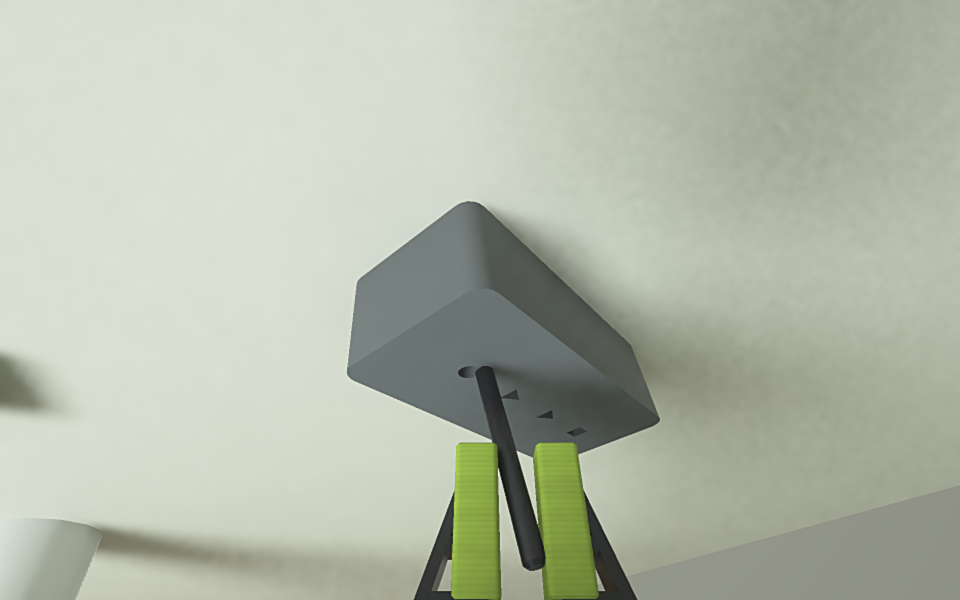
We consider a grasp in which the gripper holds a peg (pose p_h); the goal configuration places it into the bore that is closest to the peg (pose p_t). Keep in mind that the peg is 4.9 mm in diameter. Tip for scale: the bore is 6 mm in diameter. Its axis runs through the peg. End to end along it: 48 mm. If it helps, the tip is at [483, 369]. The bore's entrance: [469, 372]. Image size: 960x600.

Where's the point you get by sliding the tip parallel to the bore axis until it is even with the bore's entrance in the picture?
[483, 368]

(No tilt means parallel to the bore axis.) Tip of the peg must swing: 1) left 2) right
2

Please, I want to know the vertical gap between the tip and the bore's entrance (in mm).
0.4 mm

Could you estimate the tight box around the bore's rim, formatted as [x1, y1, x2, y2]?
[458, 366, 480, 378]

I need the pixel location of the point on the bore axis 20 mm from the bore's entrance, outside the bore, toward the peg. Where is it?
[476, 443]

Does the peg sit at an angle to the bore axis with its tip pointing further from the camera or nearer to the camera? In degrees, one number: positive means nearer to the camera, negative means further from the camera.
-7

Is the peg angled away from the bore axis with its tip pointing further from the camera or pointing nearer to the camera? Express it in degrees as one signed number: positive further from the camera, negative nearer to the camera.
7

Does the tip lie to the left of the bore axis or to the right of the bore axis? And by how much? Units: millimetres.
Right, 4.0 mm

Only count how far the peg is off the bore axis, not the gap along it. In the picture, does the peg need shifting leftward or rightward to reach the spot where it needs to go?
It needs shifting leftward.

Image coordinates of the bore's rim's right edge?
[480, 370]

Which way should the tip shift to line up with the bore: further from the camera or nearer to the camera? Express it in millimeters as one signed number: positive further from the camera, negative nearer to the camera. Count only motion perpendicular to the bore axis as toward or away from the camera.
1.0

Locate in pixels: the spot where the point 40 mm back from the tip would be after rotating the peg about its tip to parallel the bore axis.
[503, 534]

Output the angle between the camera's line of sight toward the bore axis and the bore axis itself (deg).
58°

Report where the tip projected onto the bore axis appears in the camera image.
[469, 373]

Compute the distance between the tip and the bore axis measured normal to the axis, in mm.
4.1 mm

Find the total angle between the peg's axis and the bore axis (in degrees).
9°
